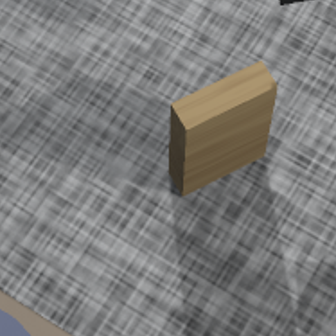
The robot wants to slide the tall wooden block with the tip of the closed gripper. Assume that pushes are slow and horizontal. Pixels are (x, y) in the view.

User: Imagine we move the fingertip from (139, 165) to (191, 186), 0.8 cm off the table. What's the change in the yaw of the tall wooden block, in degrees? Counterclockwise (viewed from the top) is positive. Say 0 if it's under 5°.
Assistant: 28
